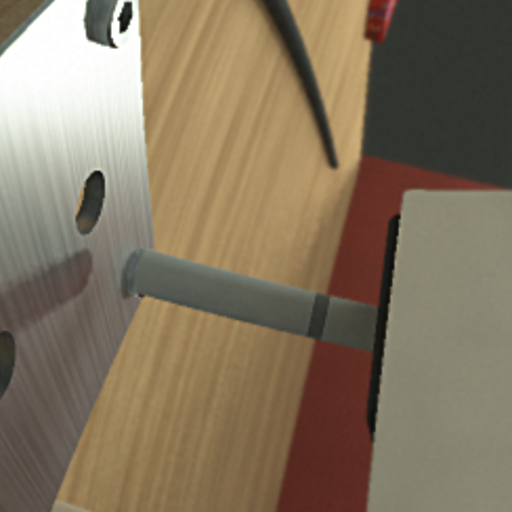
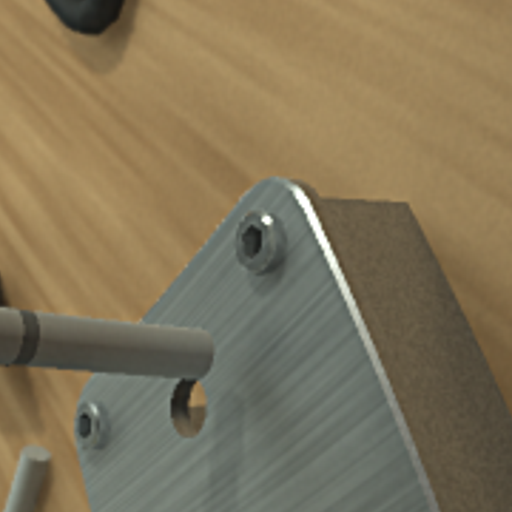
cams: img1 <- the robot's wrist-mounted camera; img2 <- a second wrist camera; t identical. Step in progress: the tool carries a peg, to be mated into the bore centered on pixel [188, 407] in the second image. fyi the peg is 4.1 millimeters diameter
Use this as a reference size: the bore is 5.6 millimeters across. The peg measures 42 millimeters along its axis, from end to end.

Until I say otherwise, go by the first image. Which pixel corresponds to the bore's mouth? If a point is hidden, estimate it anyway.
(91, 202)

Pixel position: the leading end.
(142, 271)

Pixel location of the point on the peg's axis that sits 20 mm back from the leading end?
(356, 325)

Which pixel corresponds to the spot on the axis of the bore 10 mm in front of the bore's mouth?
(200, 234)

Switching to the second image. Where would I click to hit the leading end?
(198, 354)

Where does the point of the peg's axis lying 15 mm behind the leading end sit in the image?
(36, 339)

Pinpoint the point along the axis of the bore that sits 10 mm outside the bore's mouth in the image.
(89, 411)

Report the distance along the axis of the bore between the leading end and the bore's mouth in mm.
3.8 mm

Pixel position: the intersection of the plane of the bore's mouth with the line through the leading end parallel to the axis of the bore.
(235, 353)

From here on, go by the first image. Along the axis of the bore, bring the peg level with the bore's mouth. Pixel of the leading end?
(105, 260)

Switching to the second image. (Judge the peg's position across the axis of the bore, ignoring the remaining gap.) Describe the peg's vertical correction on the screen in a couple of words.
Move it down

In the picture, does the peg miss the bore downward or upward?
It misses upward in the picture.

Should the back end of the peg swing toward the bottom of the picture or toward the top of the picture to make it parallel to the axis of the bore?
Down

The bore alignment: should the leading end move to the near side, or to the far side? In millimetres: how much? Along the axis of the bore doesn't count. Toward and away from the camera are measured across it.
Far side, 6.8 mm

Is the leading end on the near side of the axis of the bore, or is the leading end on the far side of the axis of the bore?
Near side

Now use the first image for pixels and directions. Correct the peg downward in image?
No

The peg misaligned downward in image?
Yes

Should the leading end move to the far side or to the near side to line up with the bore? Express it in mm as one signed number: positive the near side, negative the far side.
6.9

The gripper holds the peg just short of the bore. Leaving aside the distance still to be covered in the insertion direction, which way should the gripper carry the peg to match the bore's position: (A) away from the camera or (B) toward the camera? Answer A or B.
B
